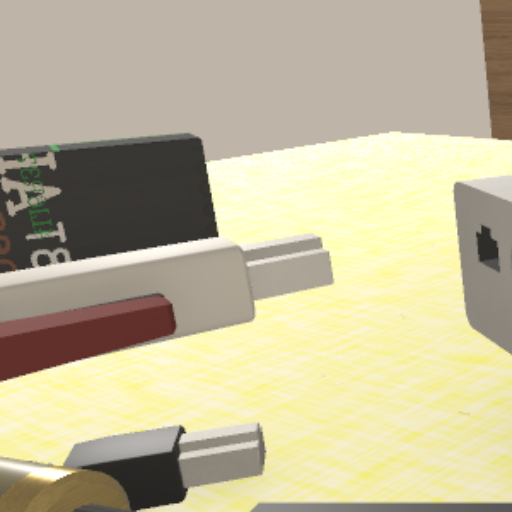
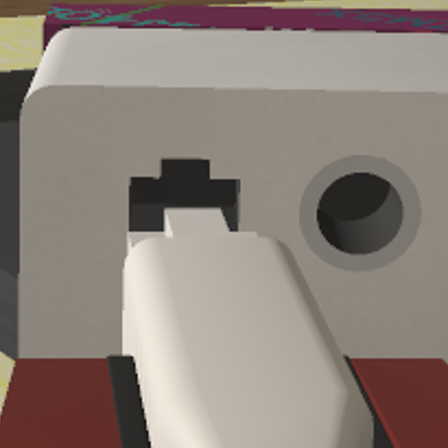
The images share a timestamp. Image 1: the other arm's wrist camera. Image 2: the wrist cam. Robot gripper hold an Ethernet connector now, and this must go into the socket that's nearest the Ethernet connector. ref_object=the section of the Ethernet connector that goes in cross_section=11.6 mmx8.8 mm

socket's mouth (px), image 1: x=487, y=251
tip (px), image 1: x=321, y=261
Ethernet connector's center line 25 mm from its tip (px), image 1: x=181, y=289
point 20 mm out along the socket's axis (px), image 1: x=396, y=267
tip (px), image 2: x=190, y=265
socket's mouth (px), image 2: x=183, y=209
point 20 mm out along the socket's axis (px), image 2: x=182, y=261
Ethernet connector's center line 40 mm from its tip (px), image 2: x=243, y=432
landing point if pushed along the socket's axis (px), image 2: x=191, y=174
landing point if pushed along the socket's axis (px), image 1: x=487, y=235
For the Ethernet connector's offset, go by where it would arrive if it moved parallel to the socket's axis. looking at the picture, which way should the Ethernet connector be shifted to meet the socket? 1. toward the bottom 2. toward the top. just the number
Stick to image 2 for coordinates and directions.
1
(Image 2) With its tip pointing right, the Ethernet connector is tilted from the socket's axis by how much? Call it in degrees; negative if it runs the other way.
-6
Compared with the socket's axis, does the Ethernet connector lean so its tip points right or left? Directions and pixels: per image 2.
left
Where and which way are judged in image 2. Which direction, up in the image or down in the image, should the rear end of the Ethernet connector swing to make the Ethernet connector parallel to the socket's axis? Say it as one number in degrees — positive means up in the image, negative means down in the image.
1
